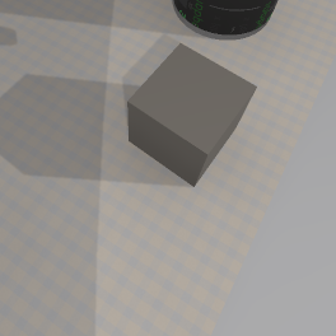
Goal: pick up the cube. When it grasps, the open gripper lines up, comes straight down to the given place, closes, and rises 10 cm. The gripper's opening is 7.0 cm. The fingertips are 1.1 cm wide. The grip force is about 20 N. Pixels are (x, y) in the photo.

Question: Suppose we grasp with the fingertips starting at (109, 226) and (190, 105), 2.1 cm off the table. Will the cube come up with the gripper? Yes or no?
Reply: No
